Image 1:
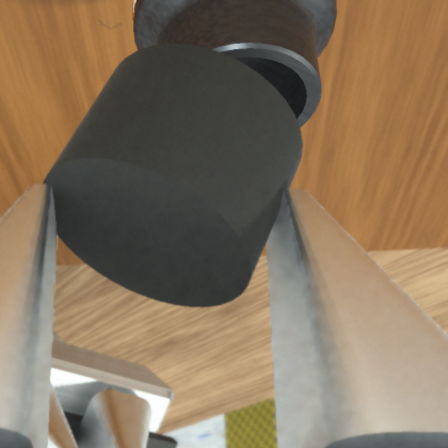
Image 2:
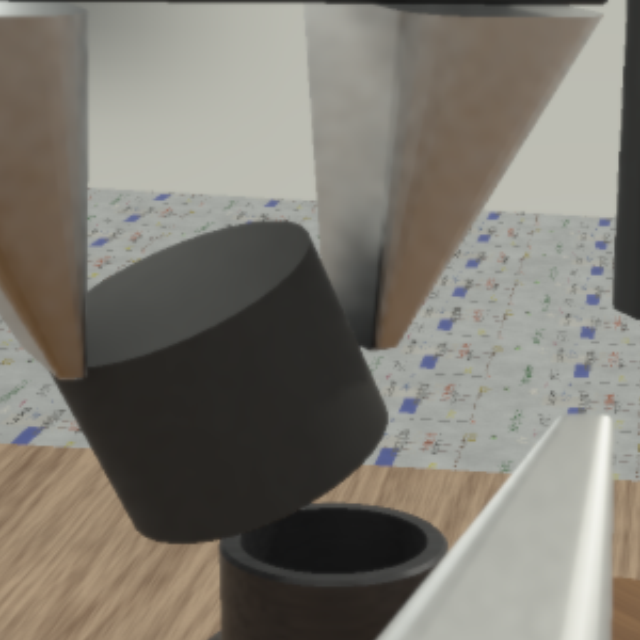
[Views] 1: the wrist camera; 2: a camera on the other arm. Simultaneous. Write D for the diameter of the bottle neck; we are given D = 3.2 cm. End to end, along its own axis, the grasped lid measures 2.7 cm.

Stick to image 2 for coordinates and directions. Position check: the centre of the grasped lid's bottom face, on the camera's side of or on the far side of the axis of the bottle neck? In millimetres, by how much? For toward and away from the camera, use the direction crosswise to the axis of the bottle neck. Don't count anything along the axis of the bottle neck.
far side, 1.8 mm

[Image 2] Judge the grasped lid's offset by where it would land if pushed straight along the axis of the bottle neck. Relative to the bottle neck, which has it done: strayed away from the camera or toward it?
away

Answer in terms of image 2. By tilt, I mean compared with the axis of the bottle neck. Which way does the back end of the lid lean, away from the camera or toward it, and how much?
Toward the camera, 7.4 degrees.

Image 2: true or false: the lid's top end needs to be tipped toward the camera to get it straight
false

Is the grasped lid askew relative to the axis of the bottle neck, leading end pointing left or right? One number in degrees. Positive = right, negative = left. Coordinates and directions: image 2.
22.8

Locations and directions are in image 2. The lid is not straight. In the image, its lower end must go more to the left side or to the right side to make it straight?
left

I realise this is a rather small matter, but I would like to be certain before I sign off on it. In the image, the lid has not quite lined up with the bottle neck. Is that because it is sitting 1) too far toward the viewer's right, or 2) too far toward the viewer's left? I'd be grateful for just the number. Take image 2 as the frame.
2

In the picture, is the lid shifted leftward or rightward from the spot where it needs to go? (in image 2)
It's shifted leftward.

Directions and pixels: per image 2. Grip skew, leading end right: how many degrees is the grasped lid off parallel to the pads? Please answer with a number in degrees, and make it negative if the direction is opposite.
24.2
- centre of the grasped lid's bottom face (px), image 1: (201, 127)
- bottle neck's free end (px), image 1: (239, 104)
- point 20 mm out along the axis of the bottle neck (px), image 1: (245, 188)
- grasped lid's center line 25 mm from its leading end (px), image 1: (147, 229)
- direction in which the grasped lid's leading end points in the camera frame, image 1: [0.42, -0.78, 0.47]
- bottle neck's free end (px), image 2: (334, 539)
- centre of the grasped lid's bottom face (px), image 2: (260, 464)
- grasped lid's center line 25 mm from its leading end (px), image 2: (182, 306)
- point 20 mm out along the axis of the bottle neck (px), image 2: (333, 402)
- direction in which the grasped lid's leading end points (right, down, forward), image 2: [0.32, 0.79, 0.52]
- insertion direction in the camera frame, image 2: [-0.05, 0.92, 0.39]
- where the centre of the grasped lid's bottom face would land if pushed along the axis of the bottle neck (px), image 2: (262, 535)
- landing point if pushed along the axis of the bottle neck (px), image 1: (199, 84)
